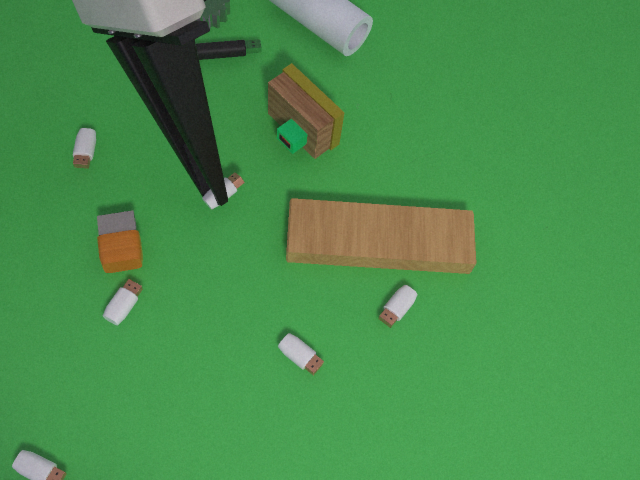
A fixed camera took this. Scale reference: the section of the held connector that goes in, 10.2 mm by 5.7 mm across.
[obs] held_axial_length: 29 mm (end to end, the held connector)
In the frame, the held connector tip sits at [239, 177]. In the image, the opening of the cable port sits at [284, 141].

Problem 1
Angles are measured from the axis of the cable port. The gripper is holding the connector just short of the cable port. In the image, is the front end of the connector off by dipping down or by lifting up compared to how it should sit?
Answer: up

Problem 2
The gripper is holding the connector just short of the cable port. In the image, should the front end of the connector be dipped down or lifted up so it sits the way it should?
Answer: down

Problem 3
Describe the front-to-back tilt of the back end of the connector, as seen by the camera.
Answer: Leaning away from the camera

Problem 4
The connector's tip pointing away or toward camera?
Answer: toward

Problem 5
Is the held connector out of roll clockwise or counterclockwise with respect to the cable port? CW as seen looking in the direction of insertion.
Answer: counterclockwise

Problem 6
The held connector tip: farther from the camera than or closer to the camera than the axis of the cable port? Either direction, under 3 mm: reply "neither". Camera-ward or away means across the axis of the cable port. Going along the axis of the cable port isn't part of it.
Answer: closer

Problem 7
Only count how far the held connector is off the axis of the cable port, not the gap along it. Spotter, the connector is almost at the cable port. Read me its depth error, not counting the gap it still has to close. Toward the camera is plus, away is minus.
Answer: +4.8 mm

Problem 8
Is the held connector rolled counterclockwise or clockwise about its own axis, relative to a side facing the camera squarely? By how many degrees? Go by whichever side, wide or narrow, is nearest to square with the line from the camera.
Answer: Can't tell exactly from this view: somewhere between 39.0° clockwise and 7.0° clockwise. I'd look again from closer, or from another side.
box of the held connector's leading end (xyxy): [234, 171, 245, 182]
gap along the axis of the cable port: 44.0 mm
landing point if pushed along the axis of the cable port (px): [288, 142]
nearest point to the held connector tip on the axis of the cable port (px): [236, 176]
